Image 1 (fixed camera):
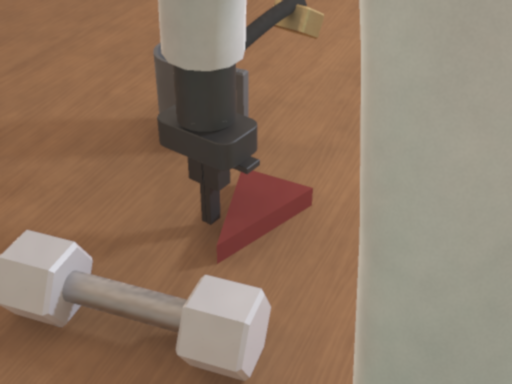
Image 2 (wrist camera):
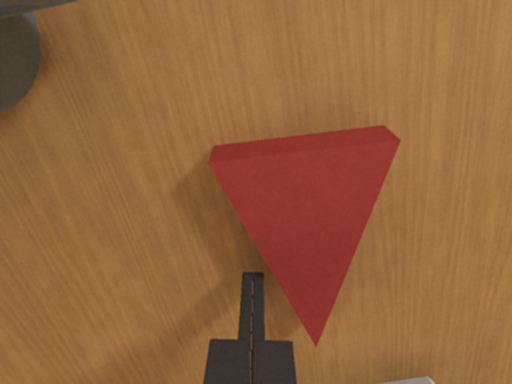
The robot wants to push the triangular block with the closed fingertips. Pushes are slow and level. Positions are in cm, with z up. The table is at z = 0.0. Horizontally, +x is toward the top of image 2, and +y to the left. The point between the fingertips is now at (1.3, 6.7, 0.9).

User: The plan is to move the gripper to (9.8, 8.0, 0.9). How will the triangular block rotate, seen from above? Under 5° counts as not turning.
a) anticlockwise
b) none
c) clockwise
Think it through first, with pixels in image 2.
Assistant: The push goes from (252, 280) to (220, 120).
In image 2, it goes mostly up.
The center of mass is at (305, 220).
The push's line passes left of the center of mass.
Pushing up, left of the center of mass, turns it clockwise.
Answer: c

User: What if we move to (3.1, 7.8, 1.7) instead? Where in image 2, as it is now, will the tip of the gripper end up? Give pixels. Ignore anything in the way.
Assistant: (229, 263)
